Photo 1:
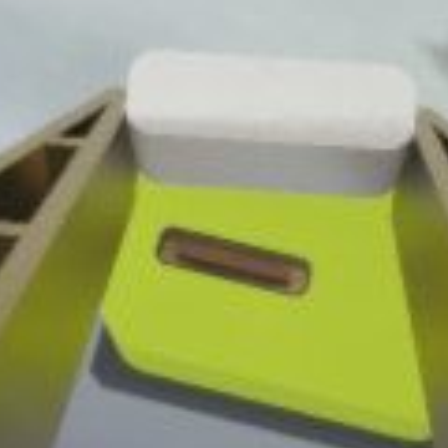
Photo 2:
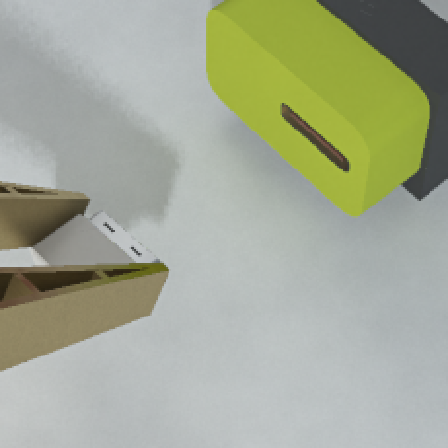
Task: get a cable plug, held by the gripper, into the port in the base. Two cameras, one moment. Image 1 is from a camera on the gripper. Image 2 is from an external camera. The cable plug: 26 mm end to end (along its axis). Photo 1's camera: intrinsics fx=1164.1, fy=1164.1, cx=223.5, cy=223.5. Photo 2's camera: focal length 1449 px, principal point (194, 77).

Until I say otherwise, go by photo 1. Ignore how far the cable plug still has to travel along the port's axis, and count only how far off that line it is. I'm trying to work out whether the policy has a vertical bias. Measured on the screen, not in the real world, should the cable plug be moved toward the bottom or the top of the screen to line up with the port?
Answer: Top
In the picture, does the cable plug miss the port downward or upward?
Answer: It misses downward in the picture.
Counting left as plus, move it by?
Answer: 4.9 mm
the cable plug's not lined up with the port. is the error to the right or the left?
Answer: to the right
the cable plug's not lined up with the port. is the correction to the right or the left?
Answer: to the left
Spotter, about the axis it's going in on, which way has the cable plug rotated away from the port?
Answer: Counterclockwise
